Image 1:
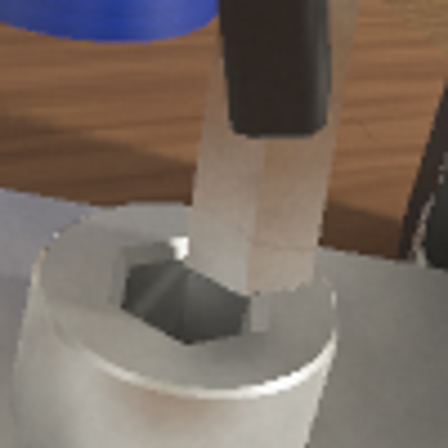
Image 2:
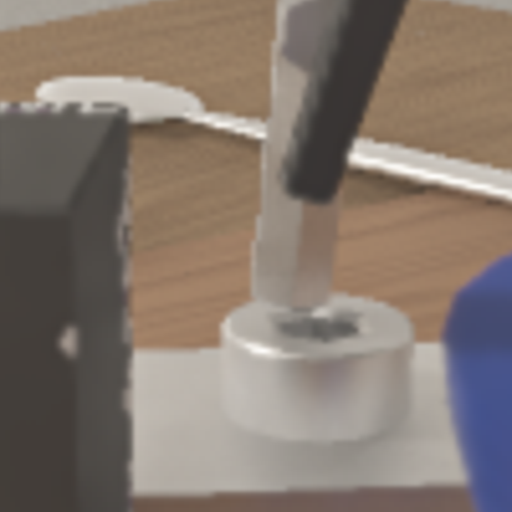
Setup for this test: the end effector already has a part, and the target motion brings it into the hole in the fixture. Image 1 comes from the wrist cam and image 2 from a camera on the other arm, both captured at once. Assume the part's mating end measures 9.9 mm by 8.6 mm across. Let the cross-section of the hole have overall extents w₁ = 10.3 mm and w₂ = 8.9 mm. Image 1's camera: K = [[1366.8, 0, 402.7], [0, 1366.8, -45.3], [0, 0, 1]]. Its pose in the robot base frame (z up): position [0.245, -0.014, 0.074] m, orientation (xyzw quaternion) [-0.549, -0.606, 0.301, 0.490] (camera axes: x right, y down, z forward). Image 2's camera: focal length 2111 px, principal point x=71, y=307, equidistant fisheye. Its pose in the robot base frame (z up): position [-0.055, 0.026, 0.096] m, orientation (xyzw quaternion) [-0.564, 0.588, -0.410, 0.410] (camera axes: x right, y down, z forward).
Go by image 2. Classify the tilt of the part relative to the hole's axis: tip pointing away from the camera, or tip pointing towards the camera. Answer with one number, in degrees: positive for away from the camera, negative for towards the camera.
-1
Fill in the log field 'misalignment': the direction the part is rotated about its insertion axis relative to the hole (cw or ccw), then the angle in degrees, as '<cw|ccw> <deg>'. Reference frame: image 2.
cw 5
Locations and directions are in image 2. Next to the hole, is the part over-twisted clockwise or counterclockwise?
clockwise
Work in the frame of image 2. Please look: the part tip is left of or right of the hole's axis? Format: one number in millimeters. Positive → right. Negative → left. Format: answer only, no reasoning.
-3.4
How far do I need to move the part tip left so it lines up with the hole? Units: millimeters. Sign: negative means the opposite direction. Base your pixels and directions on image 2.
-3.4
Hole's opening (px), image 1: x=191, y=287
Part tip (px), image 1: x=250, y=260
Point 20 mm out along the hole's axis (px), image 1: x=257, y=31
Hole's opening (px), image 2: x=318, y=323
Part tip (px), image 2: x=288, y=298
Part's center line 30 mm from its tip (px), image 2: x=317, y=33
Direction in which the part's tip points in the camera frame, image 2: [-0.08, 0.94, 0.32]
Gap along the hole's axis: 3.0 mm
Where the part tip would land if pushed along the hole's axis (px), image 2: x=288, y=324
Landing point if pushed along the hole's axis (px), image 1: x=240, y=296
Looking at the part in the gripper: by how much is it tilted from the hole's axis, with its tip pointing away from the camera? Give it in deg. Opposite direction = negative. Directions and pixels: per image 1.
1
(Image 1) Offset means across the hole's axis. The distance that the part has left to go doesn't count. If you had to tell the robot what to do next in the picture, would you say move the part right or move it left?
I'd say move it left.
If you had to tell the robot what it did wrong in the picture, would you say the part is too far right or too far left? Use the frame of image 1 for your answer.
I'd say it's too far right.
